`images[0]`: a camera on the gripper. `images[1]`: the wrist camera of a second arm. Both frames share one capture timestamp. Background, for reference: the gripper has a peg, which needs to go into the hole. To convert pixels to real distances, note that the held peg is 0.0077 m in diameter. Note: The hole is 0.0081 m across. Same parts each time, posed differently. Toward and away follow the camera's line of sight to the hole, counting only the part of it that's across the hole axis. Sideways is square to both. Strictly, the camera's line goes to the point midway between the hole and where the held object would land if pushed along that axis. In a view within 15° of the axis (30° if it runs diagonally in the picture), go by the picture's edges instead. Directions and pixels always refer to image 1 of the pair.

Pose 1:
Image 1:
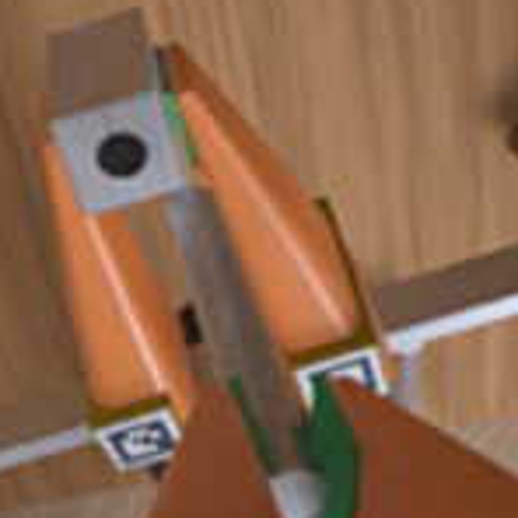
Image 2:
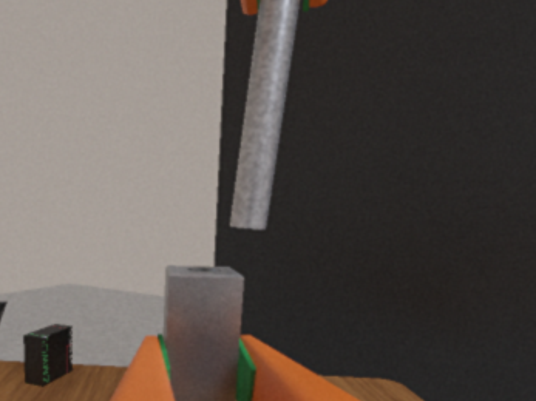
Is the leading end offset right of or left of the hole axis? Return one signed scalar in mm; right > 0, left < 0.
9.1
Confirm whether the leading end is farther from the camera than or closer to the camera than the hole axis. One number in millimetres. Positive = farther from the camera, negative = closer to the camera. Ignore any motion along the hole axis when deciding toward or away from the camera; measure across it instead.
4.9
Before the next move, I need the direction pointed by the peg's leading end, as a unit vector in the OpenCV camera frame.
[-0.09, -0.61, 0.79]
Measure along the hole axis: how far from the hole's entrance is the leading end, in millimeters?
10.3 mm

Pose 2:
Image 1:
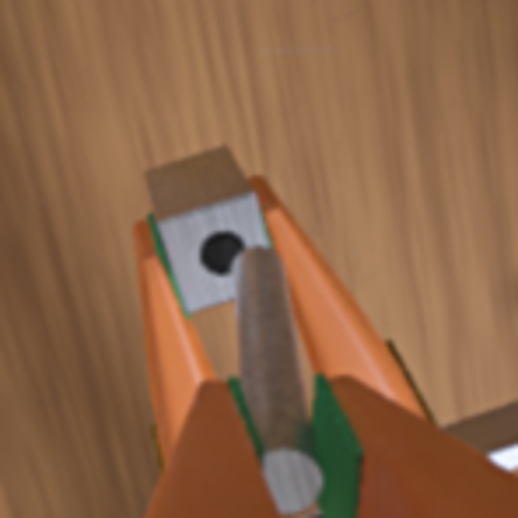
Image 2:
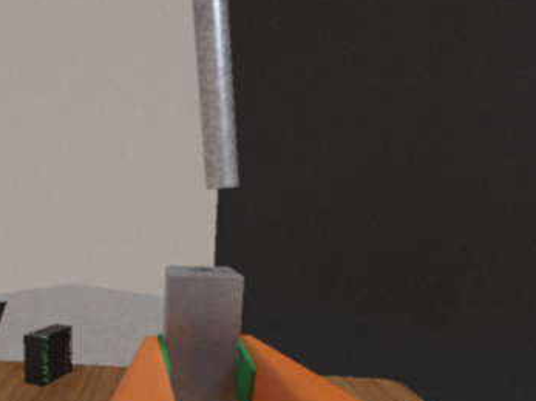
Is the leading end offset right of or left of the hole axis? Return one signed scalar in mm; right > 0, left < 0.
4.0
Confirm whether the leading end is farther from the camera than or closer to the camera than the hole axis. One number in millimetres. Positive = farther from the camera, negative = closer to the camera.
-2.7
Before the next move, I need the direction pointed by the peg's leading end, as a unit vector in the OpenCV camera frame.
[0.10, -0.43, 0.90]
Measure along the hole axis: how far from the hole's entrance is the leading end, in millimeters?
19.3 mm

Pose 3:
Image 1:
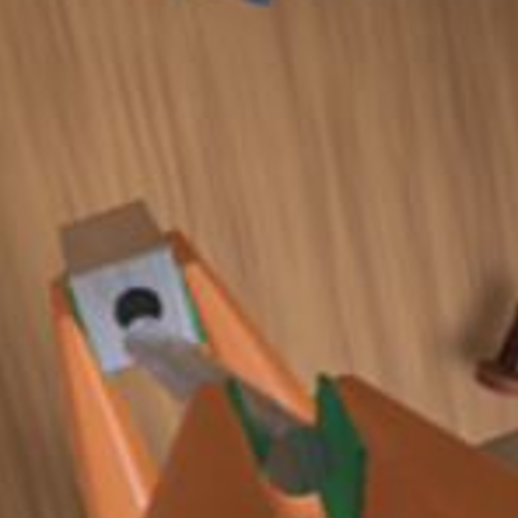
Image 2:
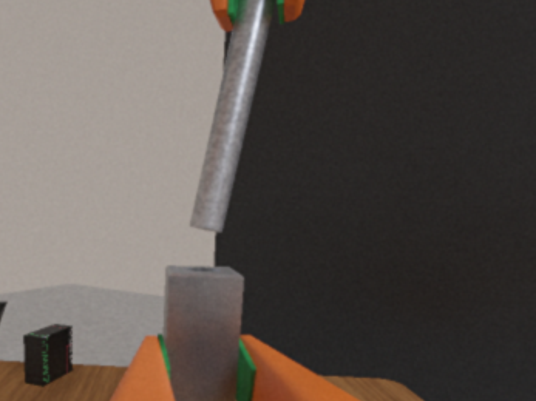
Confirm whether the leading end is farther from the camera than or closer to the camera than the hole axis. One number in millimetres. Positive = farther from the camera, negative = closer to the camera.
1.6
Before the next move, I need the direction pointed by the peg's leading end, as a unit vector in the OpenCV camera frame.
[-0.21, -0.20, 0.96]
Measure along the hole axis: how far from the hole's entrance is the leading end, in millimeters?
9.7 mm

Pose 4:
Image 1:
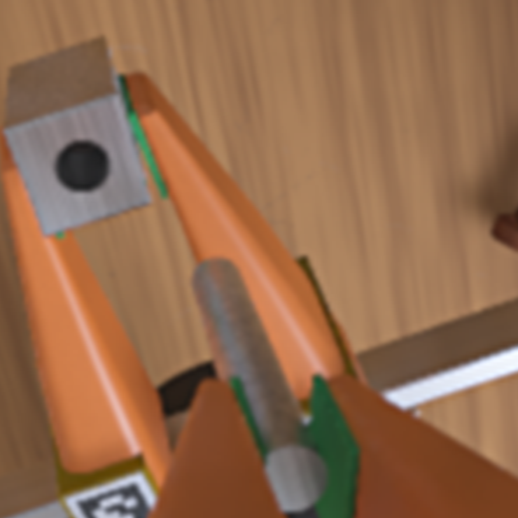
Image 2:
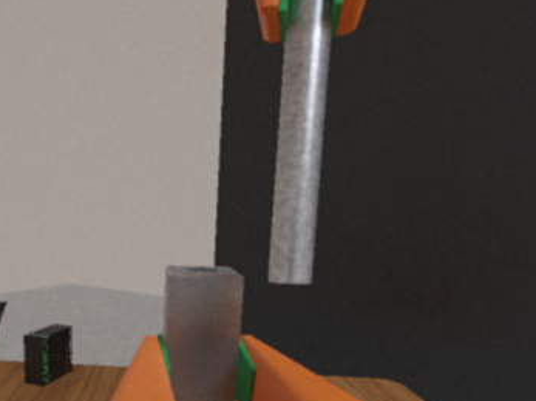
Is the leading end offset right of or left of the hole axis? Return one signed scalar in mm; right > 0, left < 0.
15.3
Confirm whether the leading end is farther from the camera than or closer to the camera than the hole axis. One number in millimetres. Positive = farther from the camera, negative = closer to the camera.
22.2
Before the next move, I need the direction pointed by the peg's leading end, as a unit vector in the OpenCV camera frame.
[-0.01, -0.39, 0.92]
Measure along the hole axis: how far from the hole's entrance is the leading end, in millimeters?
0.5 mm

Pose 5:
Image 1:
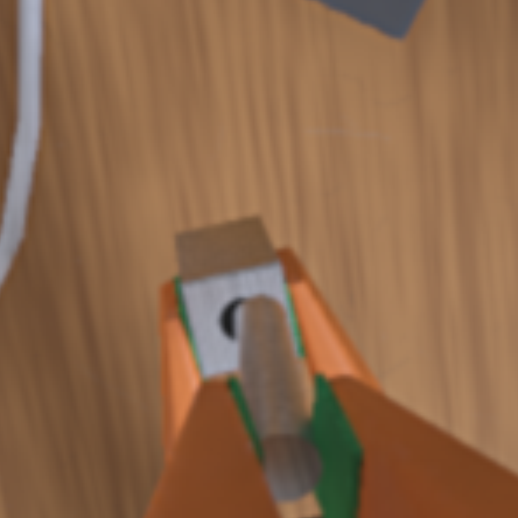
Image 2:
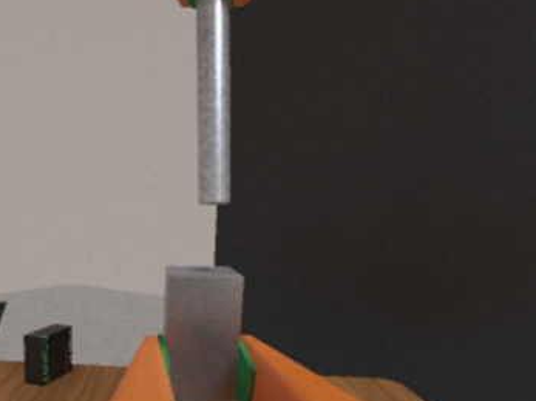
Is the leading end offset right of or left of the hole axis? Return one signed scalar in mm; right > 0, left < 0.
2.6
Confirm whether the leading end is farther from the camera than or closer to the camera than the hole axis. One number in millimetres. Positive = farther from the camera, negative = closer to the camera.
-5.1
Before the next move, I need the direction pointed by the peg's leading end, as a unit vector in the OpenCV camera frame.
[0.12, -0.27, 0.95]
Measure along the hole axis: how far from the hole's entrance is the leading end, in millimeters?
15.7 mm

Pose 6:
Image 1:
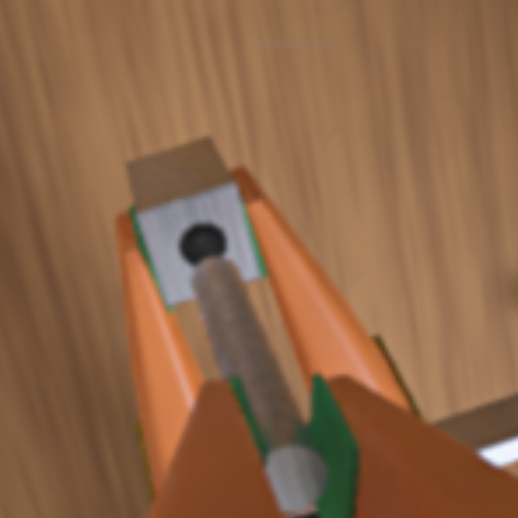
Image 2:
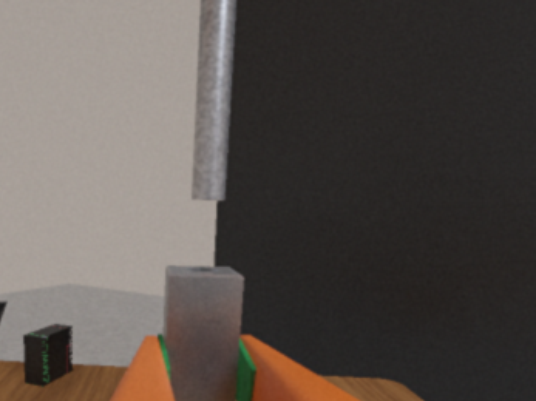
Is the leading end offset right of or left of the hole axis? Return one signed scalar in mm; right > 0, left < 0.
0.0
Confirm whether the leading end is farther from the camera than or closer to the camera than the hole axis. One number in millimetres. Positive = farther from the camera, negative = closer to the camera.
0.0
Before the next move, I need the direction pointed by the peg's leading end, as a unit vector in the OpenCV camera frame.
[-0.01, -0.39, 0.92]
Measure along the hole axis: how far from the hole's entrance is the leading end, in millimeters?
16.4 mm
